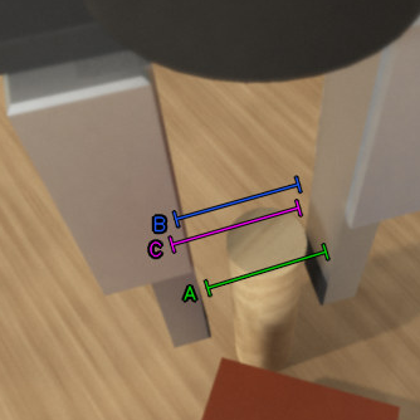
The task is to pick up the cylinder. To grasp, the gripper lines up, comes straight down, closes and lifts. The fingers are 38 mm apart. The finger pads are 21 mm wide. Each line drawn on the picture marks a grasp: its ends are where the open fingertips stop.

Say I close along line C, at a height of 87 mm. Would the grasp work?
No
